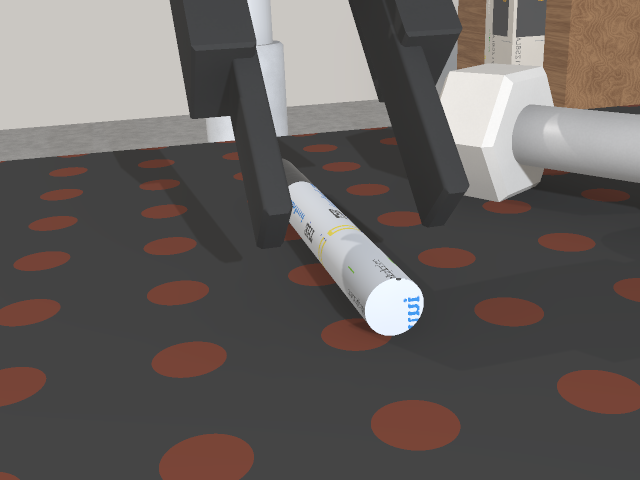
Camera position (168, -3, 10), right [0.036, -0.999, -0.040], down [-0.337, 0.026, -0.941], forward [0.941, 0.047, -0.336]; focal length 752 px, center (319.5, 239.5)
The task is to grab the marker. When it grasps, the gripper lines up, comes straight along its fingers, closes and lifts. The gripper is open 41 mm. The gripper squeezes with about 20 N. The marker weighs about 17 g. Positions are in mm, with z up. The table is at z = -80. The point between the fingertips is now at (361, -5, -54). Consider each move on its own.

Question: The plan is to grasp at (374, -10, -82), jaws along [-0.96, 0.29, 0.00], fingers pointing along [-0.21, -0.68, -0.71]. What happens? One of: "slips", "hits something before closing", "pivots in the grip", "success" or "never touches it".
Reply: hits something before closing

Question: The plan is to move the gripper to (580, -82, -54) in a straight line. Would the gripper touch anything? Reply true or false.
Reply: true

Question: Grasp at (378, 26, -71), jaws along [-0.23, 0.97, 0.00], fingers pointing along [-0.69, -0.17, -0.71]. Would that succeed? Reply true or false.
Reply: false

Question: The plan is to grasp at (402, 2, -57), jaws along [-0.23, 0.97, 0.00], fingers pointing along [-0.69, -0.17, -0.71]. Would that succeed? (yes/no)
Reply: no

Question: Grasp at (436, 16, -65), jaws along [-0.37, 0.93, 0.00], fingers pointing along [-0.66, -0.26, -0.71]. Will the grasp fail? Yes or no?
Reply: No

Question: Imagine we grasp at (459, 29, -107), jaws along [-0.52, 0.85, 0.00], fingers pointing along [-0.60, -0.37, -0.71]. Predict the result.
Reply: A finger hits the table on the way in.

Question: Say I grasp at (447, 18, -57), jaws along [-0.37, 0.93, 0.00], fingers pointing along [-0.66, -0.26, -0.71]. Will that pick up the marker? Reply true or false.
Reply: false

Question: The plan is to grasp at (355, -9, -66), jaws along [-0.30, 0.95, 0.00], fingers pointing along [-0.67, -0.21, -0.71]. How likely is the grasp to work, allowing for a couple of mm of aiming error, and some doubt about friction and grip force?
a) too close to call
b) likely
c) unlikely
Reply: b

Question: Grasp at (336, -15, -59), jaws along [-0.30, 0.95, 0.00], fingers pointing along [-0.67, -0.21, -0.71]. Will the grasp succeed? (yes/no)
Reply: no
